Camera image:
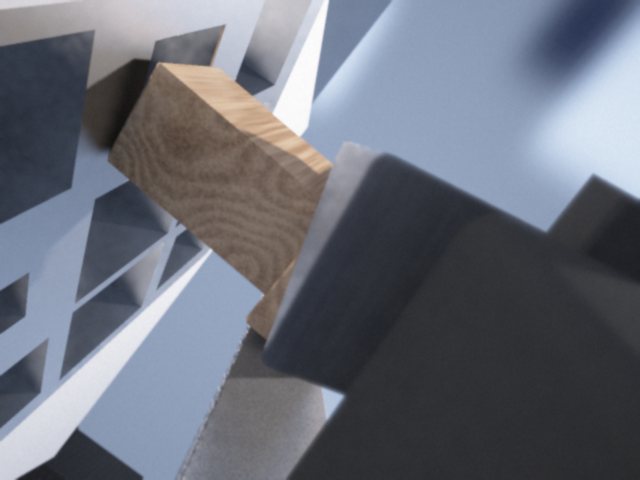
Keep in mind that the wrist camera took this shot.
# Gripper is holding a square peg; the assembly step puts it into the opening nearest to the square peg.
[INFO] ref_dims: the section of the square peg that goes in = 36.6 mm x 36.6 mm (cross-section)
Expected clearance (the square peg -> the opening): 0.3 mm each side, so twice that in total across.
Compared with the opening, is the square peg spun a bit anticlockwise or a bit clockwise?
clockwise
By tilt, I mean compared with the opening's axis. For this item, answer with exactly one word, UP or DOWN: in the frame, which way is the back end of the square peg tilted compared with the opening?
DOWN
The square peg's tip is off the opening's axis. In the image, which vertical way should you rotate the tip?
Down
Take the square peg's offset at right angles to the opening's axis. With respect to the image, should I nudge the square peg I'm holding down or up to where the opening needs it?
up
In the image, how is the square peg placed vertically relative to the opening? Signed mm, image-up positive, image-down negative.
-10 mm
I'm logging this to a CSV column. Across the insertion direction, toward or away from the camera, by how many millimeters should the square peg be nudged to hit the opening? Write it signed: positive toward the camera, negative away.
-5
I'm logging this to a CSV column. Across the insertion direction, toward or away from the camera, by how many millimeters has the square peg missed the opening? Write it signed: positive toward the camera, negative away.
5
